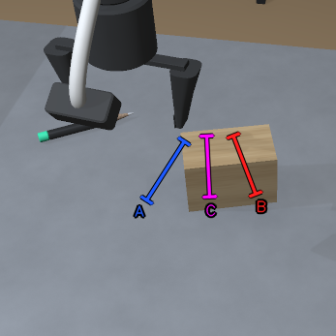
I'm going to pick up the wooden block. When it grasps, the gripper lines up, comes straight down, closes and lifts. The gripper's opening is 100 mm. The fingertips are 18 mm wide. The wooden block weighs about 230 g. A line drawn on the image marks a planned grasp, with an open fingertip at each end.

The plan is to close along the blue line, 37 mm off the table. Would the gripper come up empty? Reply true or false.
true
